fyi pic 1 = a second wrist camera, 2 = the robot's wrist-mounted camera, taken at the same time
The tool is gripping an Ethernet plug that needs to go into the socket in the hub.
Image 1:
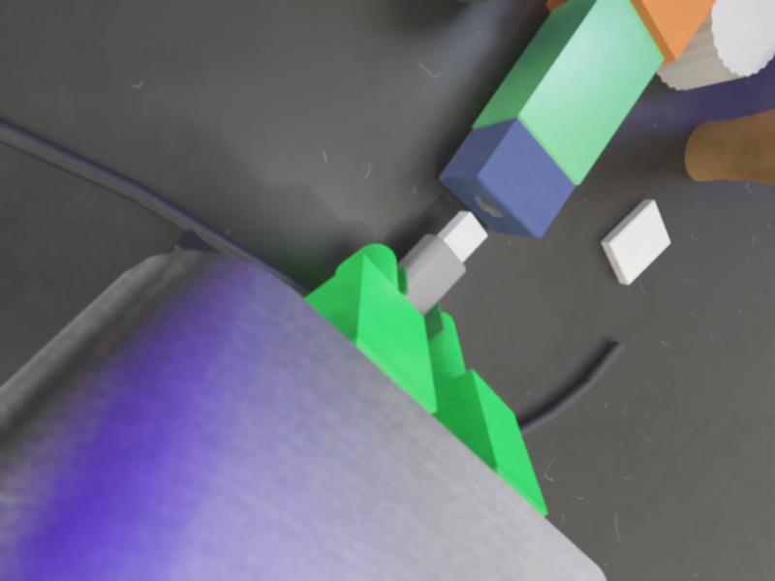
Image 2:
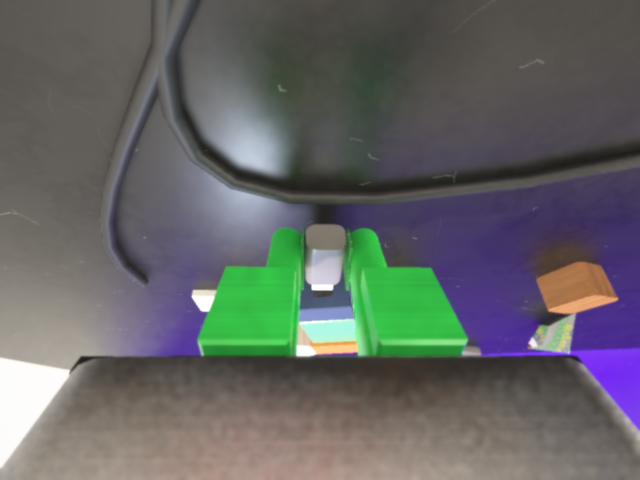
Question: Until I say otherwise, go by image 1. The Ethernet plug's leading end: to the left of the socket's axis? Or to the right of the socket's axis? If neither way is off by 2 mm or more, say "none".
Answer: none
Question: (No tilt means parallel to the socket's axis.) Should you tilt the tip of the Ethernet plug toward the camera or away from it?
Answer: toward
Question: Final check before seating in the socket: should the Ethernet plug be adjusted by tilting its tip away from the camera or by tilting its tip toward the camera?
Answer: It should be adjusted by tilting its tip 5° toward the camera.
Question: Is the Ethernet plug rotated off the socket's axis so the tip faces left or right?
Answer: Right
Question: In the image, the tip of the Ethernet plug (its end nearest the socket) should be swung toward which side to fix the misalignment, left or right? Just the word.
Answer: left
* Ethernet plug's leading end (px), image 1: (474, 222)
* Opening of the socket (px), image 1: (488, 207)
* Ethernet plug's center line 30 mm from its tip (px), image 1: (418, 281)
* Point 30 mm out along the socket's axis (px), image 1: (442, 274)
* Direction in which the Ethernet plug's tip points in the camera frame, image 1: [0.69, -0.72, 0.11]
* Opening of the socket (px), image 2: (322, 291)
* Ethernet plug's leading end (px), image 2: (321, 284)
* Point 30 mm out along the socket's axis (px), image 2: (315, 270)
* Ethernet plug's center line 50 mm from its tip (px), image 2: (325, 240)
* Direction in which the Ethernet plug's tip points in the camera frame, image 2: [-0.03, 0.51, 0.86]
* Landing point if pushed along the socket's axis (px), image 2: (323, 289)
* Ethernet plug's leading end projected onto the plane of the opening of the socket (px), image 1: (485, 206)
